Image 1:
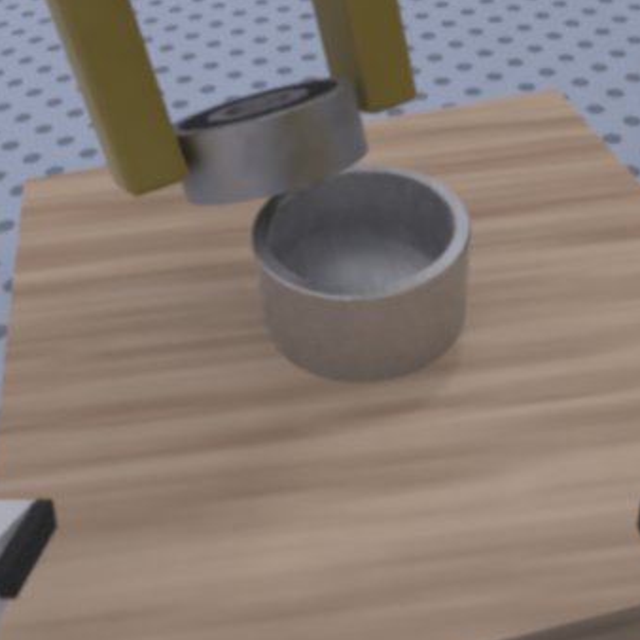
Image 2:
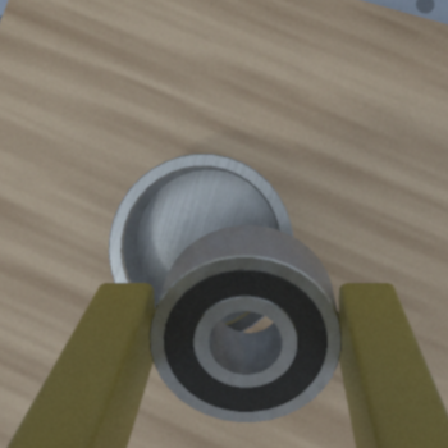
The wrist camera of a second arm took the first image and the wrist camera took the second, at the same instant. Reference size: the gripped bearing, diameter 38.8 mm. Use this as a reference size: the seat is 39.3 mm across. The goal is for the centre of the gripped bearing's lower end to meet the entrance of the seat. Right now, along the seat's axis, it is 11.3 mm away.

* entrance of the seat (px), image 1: (359, 224)
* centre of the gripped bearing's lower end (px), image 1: (277, 171)
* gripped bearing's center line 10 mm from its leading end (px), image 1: (263, 123)
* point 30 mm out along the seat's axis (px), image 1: (351, 93)
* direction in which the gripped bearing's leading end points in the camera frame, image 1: [0.24, 0.87, 0.42]
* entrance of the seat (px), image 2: (201, 246)
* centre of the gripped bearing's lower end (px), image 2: (248, 304)
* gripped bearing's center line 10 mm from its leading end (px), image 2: (246, 331)
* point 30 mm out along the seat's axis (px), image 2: (180, 260)
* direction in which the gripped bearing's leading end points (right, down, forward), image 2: [0.00, -0.25, 0.97]
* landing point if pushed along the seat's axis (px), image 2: (250, 294)
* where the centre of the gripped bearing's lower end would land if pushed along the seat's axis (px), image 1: (283, 216)
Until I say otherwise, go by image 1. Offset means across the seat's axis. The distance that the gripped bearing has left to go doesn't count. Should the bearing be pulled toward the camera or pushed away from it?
pulled
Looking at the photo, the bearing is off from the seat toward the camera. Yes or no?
No
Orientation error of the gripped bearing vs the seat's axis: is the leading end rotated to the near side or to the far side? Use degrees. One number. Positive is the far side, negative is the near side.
-20
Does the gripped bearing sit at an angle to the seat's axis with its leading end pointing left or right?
right
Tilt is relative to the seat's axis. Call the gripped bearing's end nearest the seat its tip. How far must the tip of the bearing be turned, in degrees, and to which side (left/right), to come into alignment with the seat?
9 degrees, left
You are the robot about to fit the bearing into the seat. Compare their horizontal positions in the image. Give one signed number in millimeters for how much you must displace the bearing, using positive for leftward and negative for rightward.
-16.1 mm
